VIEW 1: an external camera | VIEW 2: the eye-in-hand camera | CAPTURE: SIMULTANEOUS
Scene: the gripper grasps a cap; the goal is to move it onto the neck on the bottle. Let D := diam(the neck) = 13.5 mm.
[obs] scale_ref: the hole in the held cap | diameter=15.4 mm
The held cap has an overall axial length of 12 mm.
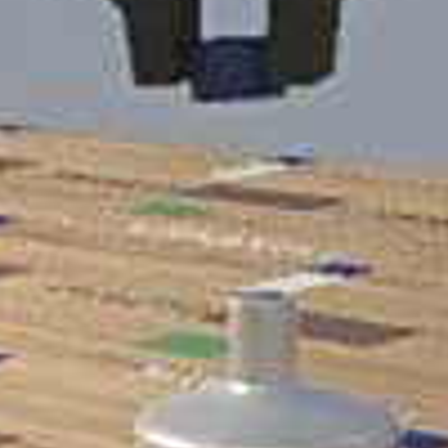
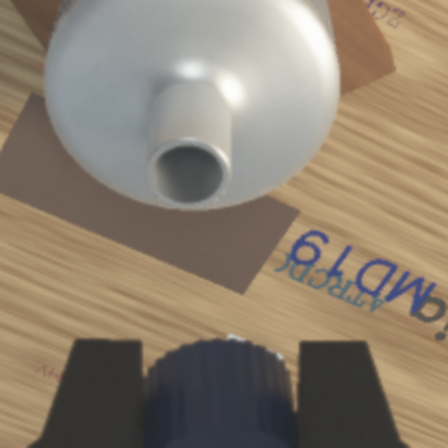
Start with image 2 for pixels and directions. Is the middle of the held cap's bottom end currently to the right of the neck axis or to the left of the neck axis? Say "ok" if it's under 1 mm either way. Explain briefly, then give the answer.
Leading end at [216, 385], neck at [187, 174]
Gap along the axis ≈ 38.2 mm
Pushed straight on, it lands at [217, 201]
Its miss has a component of 30.7 px to the right
Scale that way ≈ 6.35 px/mm
Offset = 30.7 / 6.35 = 4.8 mm
=> right
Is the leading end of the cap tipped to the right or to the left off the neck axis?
left
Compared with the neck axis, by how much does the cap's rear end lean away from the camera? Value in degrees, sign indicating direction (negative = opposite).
9
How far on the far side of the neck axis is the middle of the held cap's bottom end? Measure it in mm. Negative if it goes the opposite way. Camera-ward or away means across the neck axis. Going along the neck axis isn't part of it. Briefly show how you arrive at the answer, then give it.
Image 2: leading end at [216, 385], neck at [187, 174]
Image 1: leading end at [238, 99], neck at [261, 295]
Let g be the gap along the axis, d the offset away from image 2's camera, and s the offset to the right in image 2
s ≈ 4.8 mm
In image 2 it looks 26.4 mm out along the axis: 0.59 g + 0.81 d - 0.02 s = 26.4
In image 1 it looks 38.7 mm out along the axis: 0.98 g + 0.19 d + 0.05 s = 38.7
Solving: g = 38.3 mm, d = 4.8 mm
=> 4.8
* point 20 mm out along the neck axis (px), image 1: [258, 195]
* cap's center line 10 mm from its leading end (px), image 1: [235, 49]
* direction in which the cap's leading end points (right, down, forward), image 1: [0.05, 0.99, -0.13]
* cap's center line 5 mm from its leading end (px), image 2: [218, 420]
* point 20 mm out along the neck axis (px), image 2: [183, 259]
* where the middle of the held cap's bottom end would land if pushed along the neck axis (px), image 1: [245, 289]
